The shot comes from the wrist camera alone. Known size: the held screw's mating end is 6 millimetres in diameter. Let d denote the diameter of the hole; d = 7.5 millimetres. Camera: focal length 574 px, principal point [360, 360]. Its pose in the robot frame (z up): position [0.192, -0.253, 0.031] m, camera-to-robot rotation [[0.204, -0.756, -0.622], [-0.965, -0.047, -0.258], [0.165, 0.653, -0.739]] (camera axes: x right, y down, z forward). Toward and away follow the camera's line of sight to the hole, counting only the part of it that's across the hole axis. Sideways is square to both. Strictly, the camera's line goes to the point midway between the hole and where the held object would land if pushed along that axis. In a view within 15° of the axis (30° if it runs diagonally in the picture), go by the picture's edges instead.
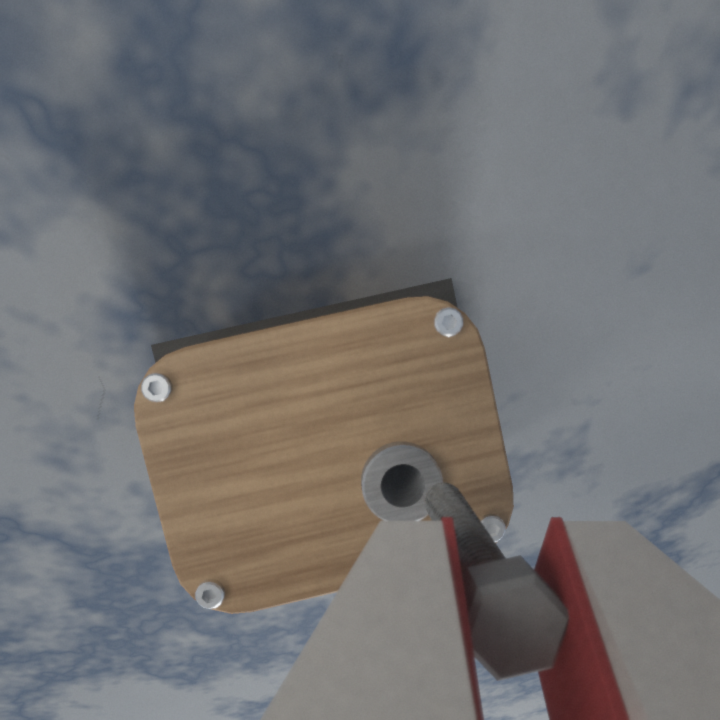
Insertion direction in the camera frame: [-0.04, -0.09, 1.00]
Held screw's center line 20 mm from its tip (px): [474, 554]
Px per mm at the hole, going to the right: 5.9
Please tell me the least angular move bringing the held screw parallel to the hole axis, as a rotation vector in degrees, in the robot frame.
[0, 0, 0]
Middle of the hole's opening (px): [402, 485]
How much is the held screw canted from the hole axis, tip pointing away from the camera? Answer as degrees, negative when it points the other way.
0
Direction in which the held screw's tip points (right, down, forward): [-0.04, -0.09, 1.00]
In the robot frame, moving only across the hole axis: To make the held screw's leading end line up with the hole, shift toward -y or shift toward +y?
+y
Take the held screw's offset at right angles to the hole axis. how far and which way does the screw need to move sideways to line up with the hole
5 mm left
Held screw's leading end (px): [442, 500]
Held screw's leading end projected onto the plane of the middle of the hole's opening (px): [434, 484]
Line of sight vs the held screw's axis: 21°
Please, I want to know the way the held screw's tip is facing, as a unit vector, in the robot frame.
[-0.56, -0.21, -0.80]
